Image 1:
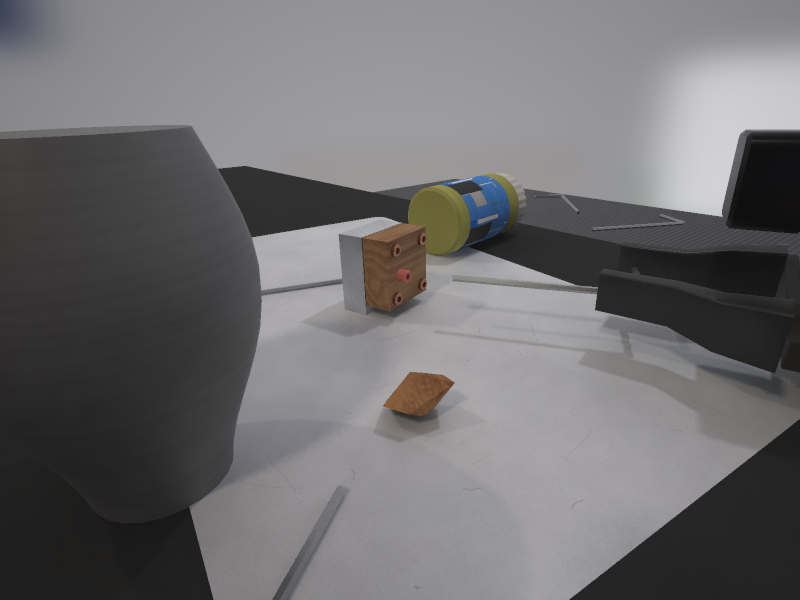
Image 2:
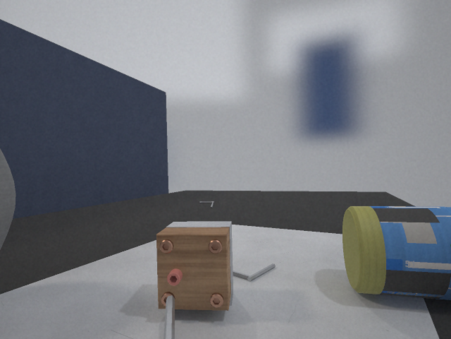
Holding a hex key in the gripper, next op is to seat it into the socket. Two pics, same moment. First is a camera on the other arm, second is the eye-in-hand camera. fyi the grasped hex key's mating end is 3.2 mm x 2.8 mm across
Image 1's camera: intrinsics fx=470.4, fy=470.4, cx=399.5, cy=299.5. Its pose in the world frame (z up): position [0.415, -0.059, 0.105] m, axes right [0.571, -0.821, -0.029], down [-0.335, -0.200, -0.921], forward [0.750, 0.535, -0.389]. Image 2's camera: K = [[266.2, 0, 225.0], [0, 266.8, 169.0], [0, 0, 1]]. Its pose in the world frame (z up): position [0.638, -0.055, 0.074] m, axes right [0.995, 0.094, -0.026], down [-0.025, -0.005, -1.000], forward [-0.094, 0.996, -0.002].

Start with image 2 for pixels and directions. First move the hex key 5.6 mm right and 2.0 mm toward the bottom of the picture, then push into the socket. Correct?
Not yet. That move goes the wrong way. Tilt the hex key's rear end 16.1° left, pivoting on its tip. Turn it 3.0° clockwise, as seen from its rear end. Move the hex key 5.6 mm left and 2.0 mm toward the bottom of the picture. Then slide it straight in.
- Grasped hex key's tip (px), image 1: [452, 277]
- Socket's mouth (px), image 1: [408, 276]
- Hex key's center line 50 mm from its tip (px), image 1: [560, 287]
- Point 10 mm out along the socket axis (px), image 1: [424, 280]
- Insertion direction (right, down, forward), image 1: [-0.82, -0.20, 0.54]
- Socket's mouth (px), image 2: [173, 279]
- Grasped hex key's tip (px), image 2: [170, 299]
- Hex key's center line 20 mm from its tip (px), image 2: [169, 329]
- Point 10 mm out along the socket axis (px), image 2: [166, 288]
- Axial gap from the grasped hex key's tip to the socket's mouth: 22.7 mm
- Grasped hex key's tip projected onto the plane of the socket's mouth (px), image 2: [185, 275]
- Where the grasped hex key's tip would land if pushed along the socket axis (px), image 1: [414, 270]

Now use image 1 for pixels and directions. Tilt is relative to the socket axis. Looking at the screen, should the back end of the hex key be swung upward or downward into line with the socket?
downward

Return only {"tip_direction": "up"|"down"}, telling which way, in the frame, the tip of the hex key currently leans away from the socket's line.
{"tip_direction": "down"}
